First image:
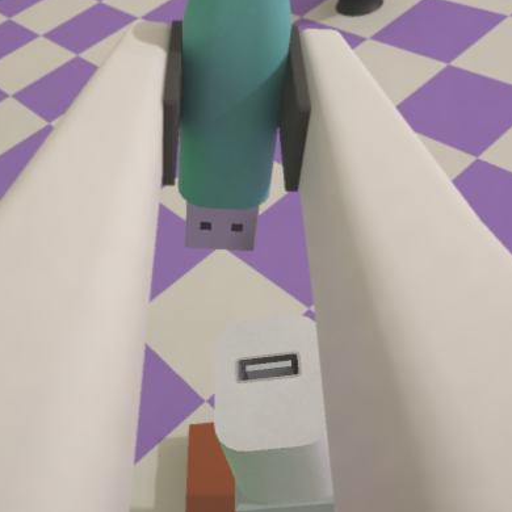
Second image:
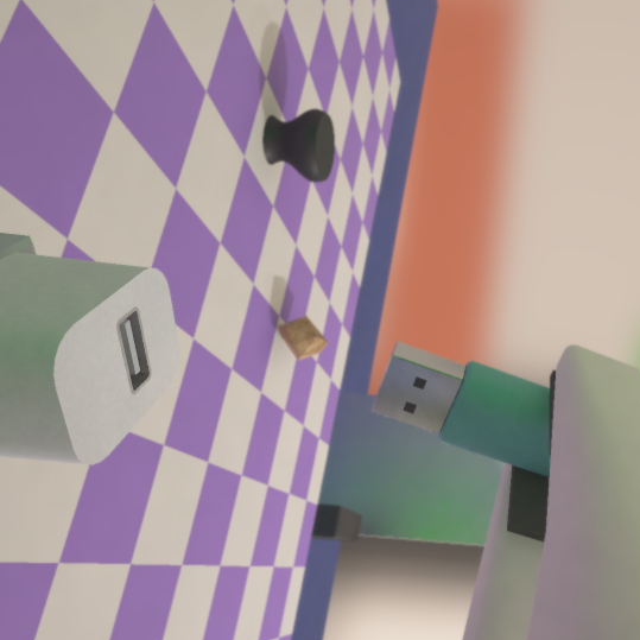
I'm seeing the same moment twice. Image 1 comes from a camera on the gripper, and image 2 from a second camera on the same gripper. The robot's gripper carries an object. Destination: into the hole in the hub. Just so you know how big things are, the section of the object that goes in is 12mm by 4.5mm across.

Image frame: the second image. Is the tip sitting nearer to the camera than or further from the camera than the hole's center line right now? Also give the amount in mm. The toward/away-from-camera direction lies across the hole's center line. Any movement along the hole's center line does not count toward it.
nearer, 1.8 mm

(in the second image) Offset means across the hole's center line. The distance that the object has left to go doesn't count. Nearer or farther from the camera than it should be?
nearer

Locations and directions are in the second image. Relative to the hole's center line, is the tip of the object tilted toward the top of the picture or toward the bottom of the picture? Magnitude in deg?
up, 13.3°

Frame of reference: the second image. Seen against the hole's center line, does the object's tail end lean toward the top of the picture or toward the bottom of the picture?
down

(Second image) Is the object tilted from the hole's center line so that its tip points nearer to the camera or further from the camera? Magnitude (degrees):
nearer, 9.4°

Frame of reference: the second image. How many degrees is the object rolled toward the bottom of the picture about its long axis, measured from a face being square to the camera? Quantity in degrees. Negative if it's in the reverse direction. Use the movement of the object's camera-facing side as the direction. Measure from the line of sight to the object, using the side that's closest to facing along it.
35.6
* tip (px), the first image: (219, 241)
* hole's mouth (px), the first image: (267, 367)
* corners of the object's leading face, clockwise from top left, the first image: (185, 230), (253, 233), (254, 252), (184, 248)
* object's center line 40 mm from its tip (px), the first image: (235, 42)
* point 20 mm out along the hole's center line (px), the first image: (248, 305)
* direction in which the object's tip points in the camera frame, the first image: [-0.03, 0.80, 0.61]
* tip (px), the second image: (383, 376)
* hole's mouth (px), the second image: (134, 351)
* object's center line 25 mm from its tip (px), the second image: (525, 424)
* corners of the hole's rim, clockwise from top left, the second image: (118, 324), (136, 309), (149, 375), (133, 392)
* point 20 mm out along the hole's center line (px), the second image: (263, 364)
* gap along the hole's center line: 39.7 mm
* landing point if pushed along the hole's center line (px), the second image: (128, 349)
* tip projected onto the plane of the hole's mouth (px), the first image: (262, 373)

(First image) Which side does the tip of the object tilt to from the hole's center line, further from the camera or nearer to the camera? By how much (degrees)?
further, 3.6°

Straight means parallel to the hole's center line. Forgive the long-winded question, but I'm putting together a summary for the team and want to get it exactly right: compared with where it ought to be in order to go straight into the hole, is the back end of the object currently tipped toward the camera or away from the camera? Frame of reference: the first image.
Toward
